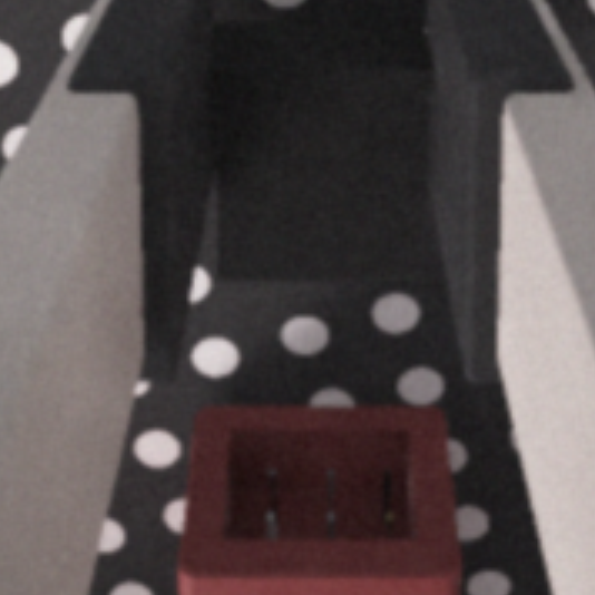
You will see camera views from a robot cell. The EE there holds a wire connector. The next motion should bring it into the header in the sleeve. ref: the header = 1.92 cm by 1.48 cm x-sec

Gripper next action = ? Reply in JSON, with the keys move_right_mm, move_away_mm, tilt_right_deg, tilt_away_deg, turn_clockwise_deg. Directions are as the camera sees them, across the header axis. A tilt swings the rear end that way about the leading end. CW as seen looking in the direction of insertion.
{"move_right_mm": -0.1, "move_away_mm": 0.0, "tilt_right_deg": 0, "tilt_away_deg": -10, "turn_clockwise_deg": 1}
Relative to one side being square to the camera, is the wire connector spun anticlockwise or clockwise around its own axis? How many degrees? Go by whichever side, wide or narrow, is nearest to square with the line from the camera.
1° anticlockwise
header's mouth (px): [319, 482]
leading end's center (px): [320, 247]
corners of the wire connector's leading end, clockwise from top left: [226, 215], [413, 214], [425, 282], [217, 283]
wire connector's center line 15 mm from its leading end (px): [320, 97]
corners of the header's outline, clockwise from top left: [230, 429], [409, 429], [417, 540], [221, 540]
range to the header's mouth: 15.9 cm
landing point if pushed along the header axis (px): [320, 482]
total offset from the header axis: 0.1 mm
